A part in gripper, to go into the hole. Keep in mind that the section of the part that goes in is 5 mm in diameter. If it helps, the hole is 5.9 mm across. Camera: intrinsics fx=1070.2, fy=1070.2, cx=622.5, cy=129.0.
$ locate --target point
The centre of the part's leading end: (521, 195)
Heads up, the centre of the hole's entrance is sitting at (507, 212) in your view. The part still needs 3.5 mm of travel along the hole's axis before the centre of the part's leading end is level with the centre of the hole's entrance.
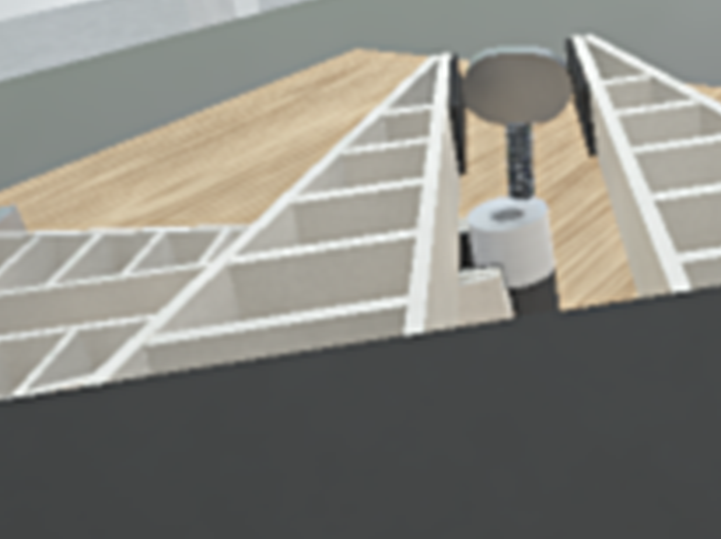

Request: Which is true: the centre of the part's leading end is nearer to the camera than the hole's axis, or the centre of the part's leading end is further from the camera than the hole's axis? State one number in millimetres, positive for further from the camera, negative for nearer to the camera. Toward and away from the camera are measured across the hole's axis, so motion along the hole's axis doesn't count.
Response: -1.5

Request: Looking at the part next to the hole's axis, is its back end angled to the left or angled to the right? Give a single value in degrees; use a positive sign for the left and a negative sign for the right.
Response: -5

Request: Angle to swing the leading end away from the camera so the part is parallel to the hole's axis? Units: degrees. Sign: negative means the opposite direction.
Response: -3

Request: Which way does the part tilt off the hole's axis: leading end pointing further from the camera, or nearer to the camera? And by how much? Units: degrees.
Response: 3° further

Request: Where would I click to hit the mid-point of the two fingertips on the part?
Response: (515, 77)

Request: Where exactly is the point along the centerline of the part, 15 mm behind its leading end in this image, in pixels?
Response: (518, 116)

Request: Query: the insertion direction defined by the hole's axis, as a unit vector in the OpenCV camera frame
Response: [0.10, 0.93, 0.35]

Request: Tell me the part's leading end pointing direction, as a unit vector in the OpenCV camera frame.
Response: [0.00, 0.92, 0.40]

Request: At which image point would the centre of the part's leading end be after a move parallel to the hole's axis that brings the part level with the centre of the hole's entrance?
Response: (524, 213)

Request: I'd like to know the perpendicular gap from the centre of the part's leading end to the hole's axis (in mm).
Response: 3.3
